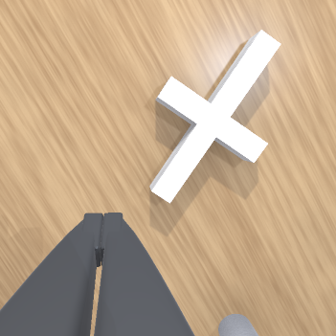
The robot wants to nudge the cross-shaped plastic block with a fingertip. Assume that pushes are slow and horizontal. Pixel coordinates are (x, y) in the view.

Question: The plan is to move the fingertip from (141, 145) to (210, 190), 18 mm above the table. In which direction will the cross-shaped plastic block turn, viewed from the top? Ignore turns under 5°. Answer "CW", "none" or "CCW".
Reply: CCW

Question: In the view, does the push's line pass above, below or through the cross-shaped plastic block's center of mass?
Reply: Below it

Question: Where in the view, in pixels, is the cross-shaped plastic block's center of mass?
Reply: (209, 121)
